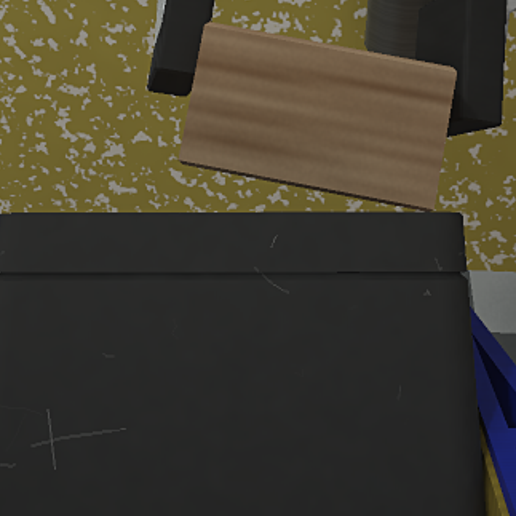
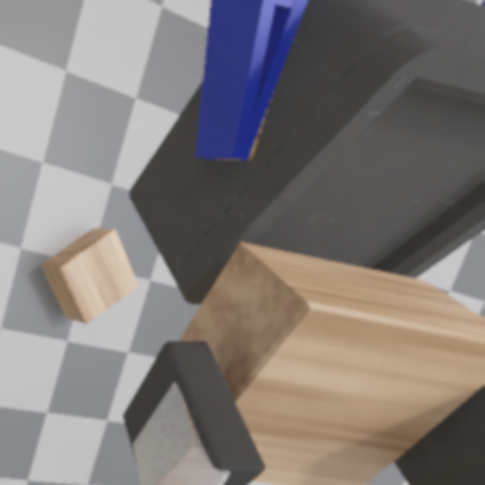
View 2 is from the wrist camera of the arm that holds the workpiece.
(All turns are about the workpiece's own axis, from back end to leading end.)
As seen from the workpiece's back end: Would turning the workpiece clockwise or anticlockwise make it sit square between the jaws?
Anticlockwise
